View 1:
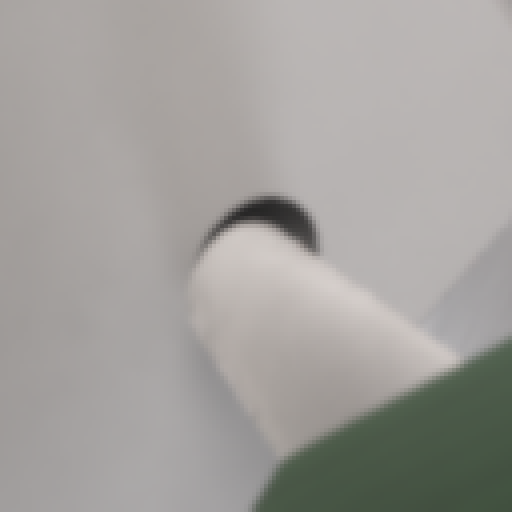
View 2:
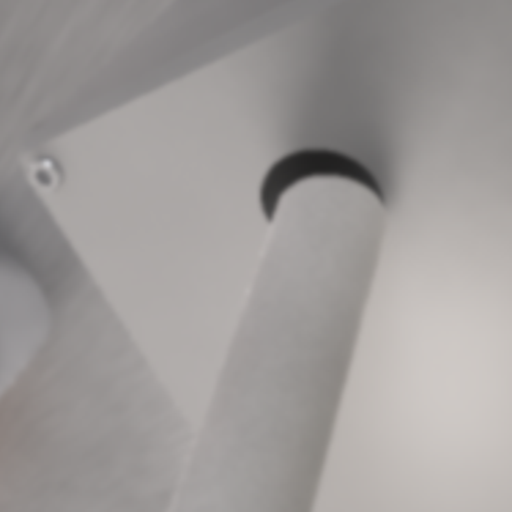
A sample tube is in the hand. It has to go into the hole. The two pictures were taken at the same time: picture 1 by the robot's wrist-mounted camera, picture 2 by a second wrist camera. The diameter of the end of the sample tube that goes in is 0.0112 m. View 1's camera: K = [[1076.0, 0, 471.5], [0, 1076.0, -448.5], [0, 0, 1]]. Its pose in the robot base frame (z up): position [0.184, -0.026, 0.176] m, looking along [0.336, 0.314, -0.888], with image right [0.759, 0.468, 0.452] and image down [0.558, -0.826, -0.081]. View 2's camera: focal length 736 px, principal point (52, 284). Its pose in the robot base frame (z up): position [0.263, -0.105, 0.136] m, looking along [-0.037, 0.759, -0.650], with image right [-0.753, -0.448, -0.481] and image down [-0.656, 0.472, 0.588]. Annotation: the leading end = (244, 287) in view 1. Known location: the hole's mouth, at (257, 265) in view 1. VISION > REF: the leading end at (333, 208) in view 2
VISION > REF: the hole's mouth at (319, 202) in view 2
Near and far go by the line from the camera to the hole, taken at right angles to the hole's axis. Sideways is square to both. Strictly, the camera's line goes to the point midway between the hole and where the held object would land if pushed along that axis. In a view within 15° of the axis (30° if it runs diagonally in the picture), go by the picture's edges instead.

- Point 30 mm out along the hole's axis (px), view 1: (365, 465)
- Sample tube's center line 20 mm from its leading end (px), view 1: (292, 336)
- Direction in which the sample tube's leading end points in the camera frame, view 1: [-0.38, 0.37, 0.85]
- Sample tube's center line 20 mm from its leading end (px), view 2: (284, 368)
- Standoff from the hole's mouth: 1.7 mm
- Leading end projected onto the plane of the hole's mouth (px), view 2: (337, 200)
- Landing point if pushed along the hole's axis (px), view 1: (239, 278)
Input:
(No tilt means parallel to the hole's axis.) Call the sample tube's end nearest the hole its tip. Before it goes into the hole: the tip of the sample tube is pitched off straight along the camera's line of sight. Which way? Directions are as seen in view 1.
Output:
Away from the lens
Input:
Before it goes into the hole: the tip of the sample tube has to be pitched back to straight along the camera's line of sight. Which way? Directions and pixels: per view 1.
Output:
Toward the lens
